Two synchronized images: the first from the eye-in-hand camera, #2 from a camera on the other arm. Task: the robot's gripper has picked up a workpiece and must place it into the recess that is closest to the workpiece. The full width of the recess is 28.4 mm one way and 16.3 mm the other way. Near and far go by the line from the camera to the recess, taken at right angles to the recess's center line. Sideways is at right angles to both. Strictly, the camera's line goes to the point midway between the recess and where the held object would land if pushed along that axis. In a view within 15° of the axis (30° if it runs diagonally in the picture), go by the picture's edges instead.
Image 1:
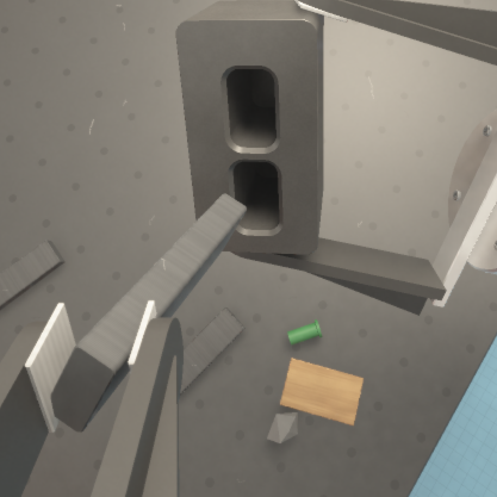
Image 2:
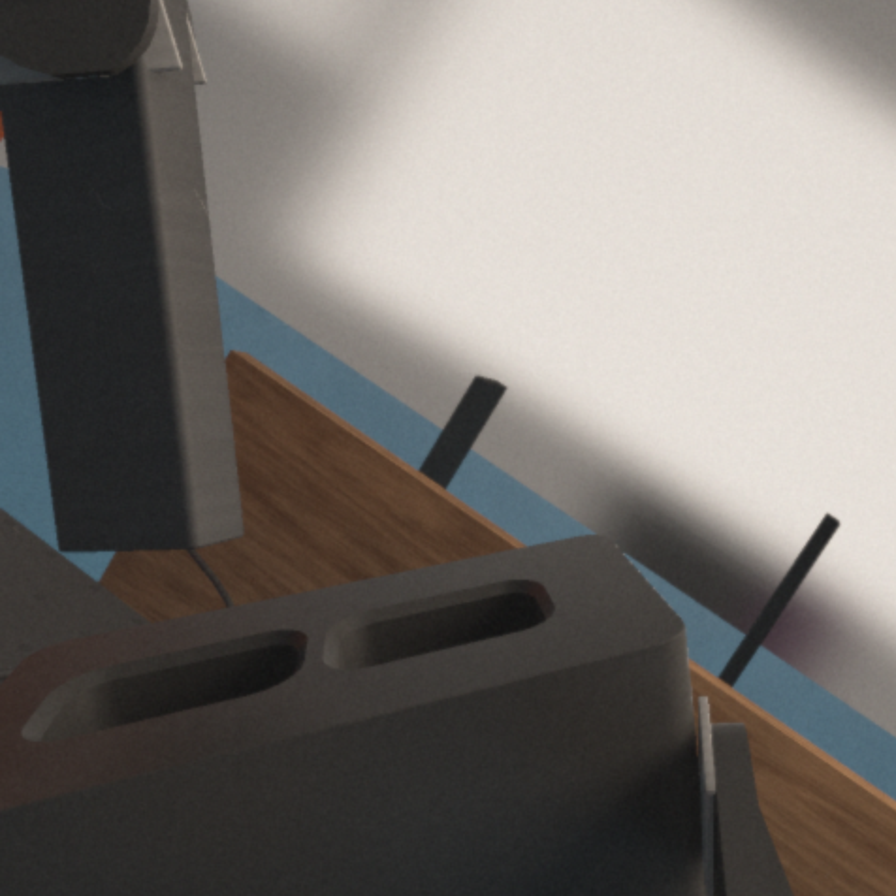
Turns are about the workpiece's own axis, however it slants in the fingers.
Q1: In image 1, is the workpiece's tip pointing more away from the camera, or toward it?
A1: away
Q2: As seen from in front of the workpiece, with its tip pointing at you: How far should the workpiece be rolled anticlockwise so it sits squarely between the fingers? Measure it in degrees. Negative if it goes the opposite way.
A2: -31
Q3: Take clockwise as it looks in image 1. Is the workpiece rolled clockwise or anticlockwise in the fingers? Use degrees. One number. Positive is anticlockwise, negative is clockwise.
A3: -31
